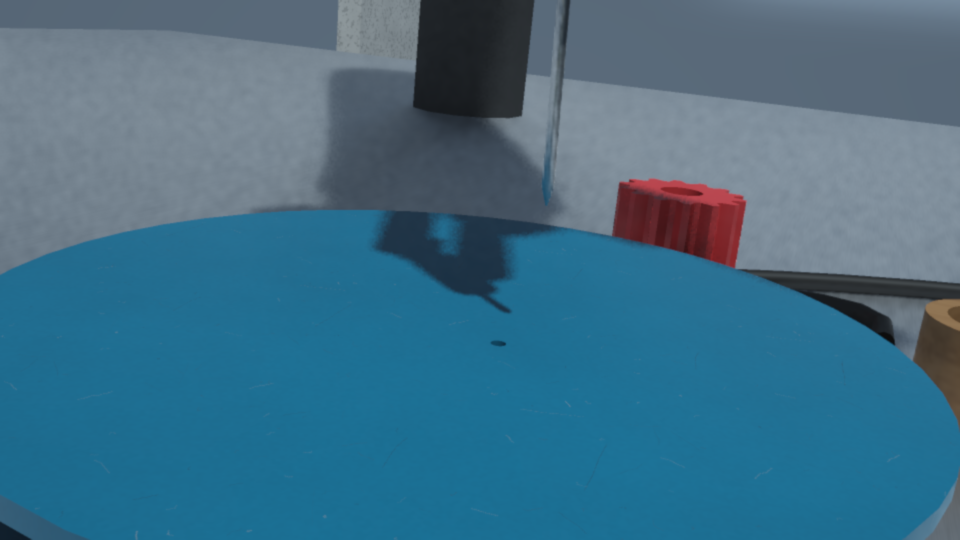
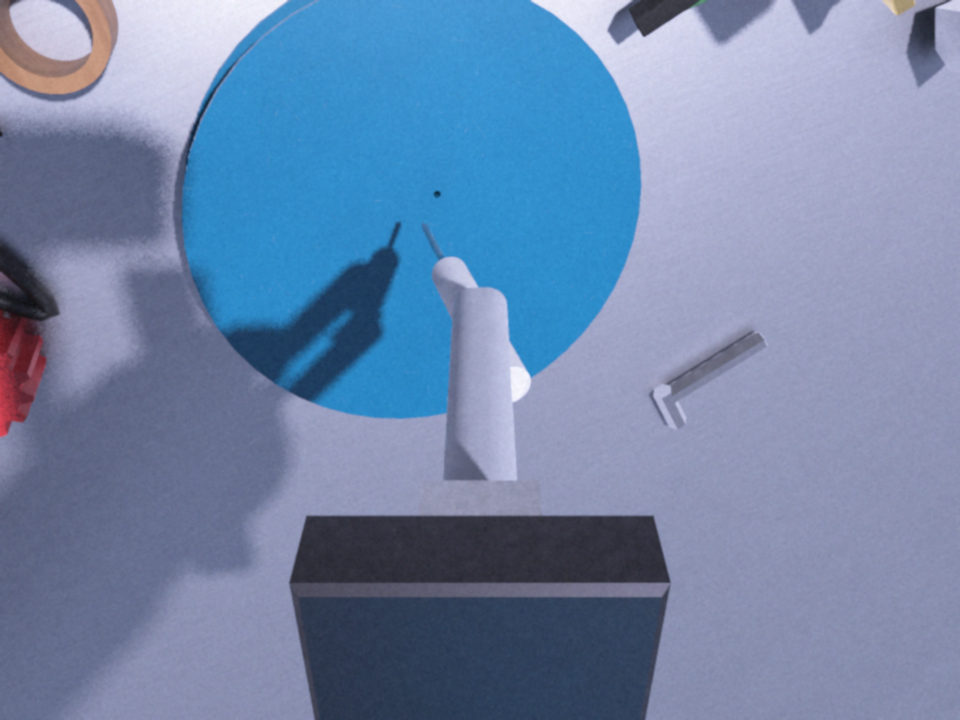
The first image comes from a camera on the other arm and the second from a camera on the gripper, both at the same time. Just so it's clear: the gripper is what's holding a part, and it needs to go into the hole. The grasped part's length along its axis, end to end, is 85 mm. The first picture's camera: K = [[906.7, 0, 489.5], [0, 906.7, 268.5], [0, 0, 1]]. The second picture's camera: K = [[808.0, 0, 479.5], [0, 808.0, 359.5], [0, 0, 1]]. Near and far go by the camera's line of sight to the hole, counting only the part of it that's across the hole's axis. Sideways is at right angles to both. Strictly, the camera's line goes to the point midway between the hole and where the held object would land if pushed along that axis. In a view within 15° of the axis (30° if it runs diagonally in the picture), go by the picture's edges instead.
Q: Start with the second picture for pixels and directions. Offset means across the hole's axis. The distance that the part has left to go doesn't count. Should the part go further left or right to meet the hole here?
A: right
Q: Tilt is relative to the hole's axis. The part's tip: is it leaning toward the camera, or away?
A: toward
